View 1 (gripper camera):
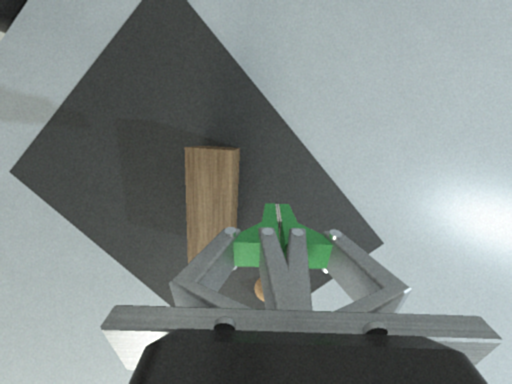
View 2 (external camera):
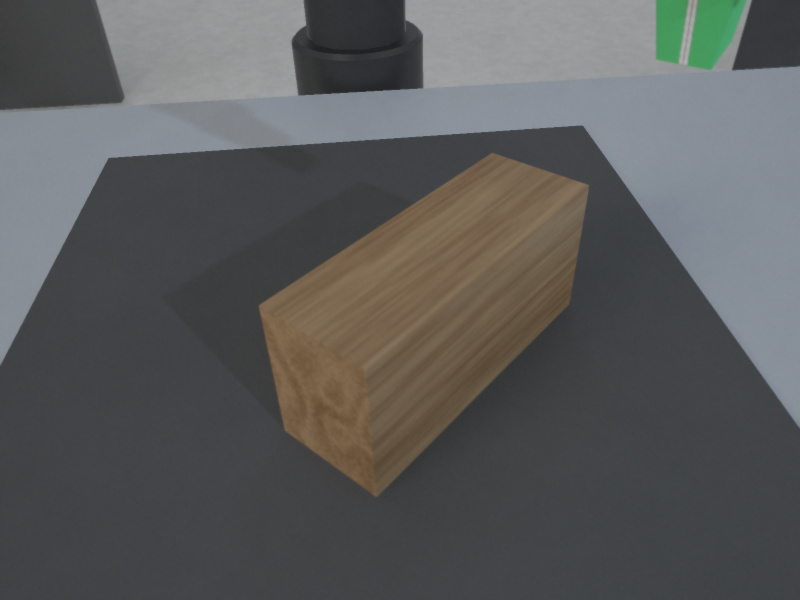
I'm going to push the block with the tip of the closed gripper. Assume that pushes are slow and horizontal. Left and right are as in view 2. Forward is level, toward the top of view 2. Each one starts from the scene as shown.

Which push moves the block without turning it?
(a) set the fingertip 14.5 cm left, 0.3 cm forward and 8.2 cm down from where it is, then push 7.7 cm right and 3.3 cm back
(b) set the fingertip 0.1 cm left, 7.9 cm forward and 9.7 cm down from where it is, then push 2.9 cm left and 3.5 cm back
(b)

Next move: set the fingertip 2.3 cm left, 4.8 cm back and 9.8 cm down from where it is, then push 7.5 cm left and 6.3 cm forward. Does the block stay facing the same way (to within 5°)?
No
